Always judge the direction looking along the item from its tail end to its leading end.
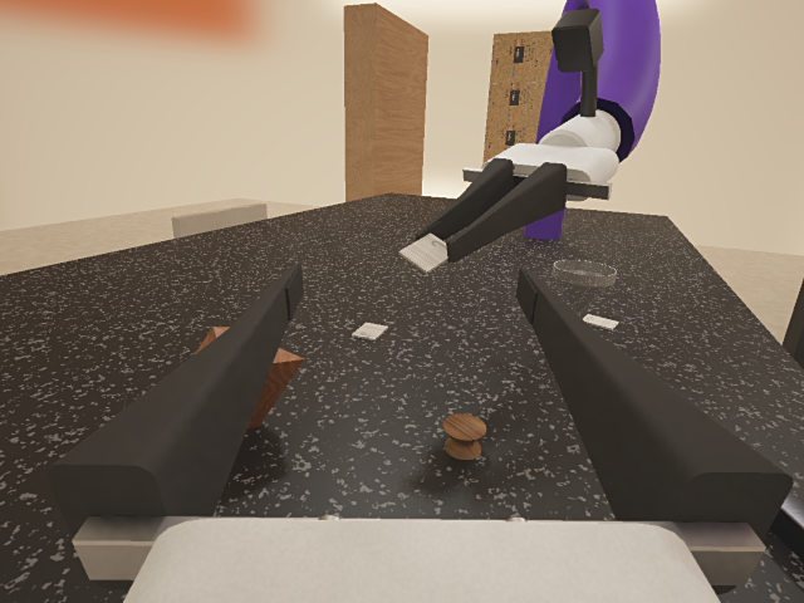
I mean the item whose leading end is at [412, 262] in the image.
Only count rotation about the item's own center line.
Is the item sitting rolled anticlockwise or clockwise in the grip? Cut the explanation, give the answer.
Anticlockwise
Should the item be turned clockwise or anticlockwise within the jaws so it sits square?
Clockwise
